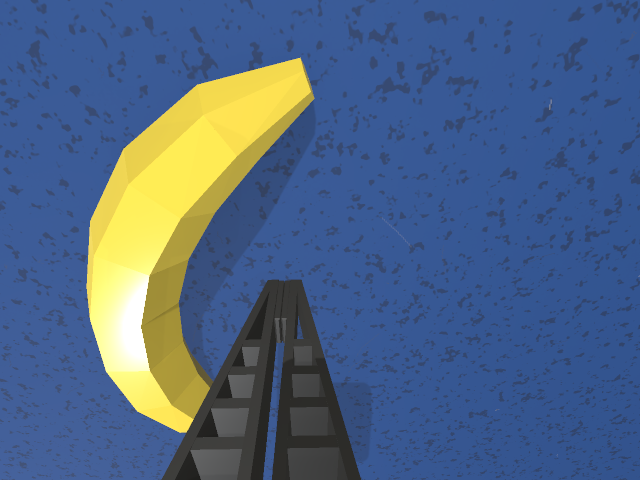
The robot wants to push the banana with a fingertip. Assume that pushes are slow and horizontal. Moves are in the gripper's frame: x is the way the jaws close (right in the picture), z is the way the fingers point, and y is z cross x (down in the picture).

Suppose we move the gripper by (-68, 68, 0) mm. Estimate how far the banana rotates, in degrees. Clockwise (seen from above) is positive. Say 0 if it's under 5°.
24
